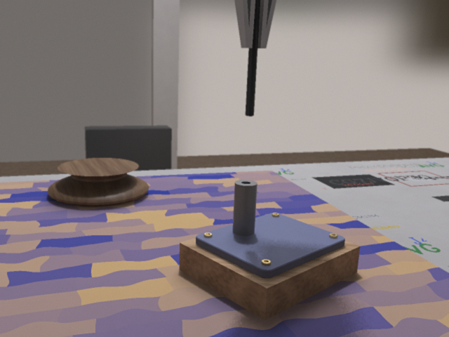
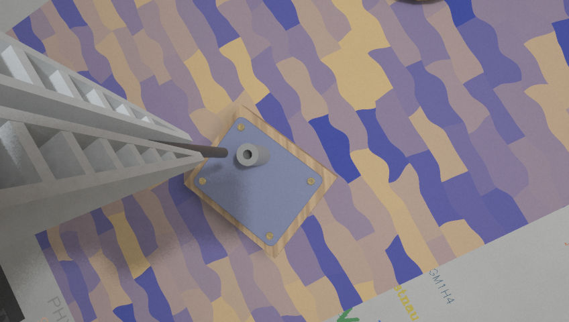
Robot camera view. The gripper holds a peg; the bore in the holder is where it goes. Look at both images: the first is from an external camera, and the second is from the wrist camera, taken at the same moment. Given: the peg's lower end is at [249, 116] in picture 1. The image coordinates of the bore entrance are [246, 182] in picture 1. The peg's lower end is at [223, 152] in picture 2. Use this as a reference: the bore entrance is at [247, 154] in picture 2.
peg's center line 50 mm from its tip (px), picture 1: [255, 10]
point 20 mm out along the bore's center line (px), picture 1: [248, 144]
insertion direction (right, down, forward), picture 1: [-0.04, 0.97, 0.24]
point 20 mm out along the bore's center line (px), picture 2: [234, 153]
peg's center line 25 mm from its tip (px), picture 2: [199, 151]
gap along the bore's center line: 34.4 mm
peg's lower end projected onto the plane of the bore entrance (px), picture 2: [247, 154]
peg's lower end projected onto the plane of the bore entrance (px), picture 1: [245, 182]
